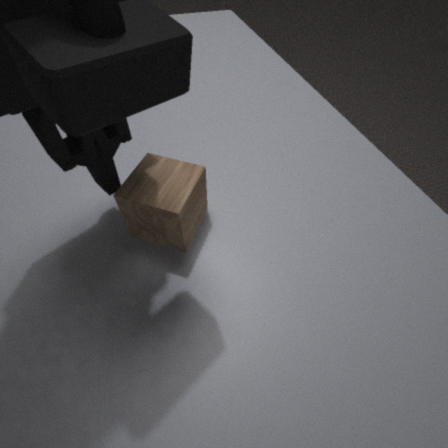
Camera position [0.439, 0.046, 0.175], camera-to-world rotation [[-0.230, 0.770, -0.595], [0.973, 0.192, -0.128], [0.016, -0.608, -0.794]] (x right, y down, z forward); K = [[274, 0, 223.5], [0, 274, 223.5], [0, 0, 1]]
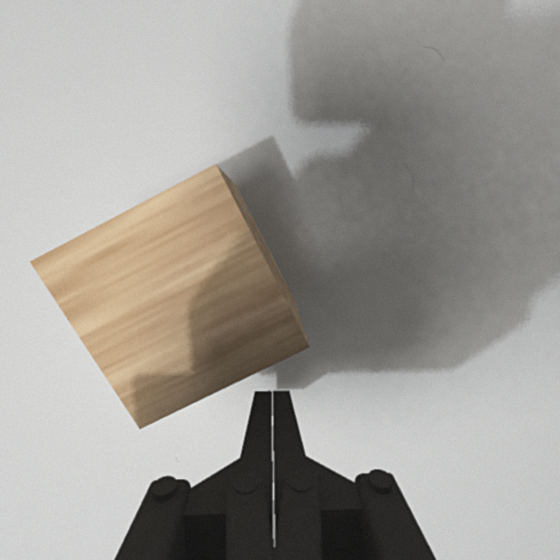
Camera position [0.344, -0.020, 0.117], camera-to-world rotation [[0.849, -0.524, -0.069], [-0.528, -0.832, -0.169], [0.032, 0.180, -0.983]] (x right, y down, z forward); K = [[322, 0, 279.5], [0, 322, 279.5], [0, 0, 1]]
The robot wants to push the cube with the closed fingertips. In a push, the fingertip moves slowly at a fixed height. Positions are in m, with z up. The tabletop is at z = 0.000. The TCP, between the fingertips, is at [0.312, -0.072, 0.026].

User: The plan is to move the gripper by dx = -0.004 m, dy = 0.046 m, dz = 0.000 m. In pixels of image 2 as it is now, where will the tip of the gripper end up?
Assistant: [176, 306]

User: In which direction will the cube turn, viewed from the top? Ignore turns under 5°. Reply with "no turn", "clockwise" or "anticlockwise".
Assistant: clockwise

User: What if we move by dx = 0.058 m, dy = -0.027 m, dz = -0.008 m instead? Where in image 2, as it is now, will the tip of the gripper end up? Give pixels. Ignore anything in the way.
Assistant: [459, 381]

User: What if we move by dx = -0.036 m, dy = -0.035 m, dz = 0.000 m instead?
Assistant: [237, 551]
